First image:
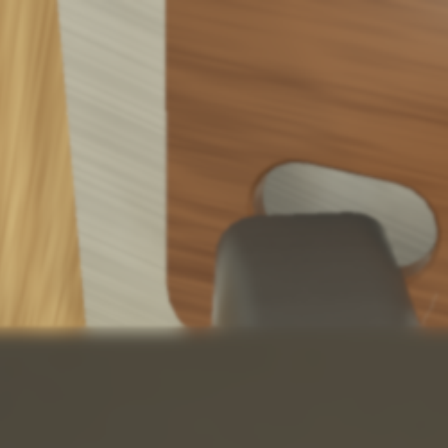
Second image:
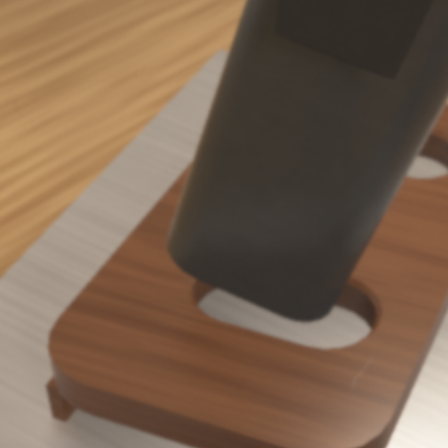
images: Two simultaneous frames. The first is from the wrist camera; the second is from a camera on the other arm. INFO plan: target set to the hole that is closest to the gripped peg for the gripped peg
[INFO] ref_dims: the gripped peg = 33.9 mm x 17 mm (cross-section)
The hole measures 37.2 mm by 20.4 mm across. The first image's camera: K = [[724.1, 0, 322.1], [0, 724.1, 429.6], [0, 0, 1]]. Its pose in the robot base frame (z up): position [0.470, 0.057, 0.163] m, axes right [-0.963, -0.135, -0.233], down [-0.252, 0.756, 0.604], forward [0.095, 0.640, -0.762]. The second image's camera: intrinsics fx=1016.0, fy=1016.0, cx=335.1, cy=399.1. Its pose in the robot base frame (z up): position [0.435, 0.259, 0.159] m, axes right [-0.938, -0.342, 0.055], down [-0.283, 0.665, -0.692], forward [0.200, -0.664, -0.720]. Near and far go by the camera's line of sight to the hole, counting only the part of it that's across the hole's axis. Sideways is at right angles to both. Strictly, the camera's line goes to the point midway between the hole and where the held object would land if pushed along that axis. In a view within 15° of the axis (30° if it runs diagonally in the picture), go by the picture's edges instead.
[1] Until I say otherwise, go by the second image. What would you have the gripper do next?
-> Swing the gripped peg's rear end 17.2° left and 7.3° away from the camera, pivoting on its tip. Roll it 7.9° clockwise, as seen from its rear end. Move the gripped peg 6.1 mm right and 1.6 mm away from the camera. Then slide it straight in.
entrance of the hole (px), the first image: [341, 226]
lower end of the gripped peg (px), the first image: [304, 255]
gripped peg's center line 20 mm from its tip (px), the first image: [312, 310]
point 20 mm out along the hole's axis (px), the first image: [317, 270]
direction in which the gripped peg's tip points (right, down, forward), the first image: [-0.09, -0.65, 0.75]
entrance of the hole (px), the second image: [284, 297]
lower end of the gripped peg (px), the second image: [252, 268]
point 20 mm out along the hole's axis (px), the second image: [286, 212]
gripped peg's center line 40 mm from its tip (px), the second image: [326, 102]
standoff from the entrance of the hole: 8.2 mm
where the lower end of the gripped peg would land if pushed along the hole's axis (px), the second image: [252, 301]
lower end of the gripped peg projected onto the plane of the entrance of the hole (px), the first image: [314, 238]
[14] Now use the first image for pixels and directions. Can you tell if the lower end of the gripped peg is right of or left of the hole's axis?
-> left
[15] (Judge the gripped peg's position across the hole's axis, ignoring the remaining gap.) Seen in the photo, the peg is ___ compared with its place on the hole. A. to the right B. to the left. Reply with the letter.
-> B
